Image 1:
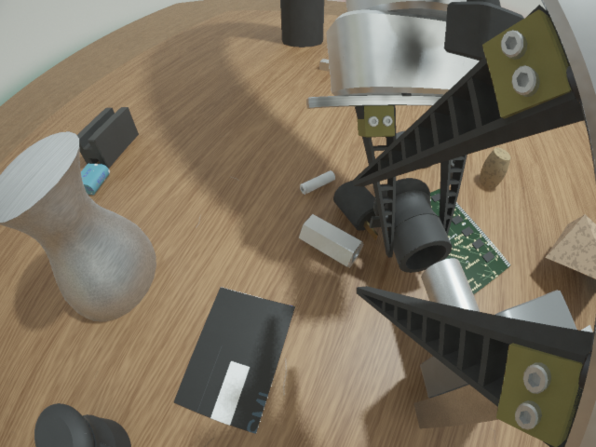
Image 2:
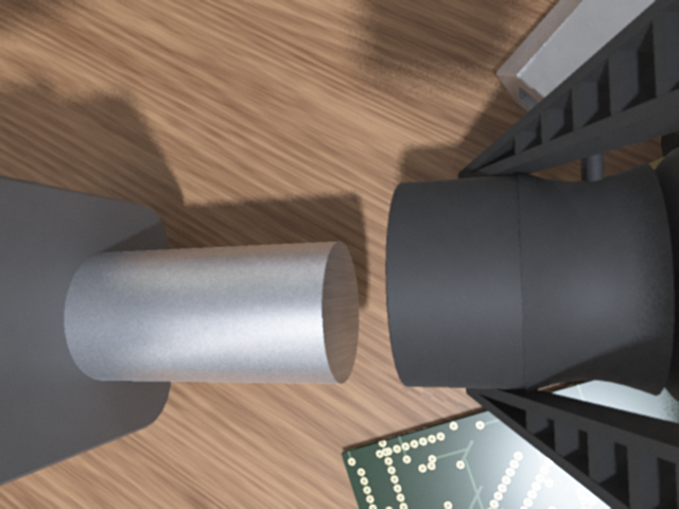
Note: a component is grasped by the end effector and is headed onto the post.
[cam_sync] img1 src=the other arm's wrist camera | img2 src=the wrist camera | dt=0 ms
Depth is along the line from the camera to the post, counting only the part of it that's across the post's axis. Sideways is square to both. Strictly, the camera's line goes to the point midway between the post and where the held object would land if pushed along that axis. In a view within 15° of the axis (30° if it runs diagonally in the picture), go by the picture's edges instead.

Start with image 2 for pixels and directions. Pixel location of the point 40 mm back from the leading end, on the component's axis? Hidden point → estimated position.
(650, 278)
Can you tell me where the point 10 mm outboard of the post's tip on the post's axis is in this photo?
(397, 310)
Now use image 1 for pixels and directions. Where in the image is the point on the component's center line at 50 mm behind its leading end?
(400, 198)
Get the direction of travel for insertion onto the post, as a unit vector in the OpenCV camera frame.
[0.13, 0.78, -0.61]
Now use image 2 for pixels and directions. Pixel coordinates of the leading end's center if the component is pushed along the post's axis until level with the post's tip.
(345, 285)
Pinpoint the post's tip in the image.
(342, 311)
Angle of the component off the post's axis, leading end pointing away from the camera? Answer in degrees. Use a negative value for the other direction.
0.1
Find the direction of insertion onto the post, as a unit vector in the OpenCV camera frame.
[-0.96, 0.04, 0.27]
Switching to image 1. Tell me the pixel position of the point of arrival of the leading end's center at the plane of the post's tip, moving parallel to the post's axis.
(432, 273)
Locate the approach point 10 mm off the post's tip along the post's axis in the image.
(434, 256)
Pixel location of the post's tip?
(440, 270)
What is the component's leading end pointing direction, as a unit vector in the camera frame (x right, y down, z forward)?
[0.13, 0.78, -0.61]
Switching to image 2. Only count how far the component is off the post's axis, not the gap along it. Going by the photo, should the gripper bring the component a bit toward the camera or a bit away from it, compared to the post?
A bit toward the camera, 2.3 mm.
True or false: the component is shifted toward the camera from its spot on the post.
False
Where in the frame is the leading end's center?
(405, 283)
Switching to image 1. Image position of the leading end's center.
(426, 257)
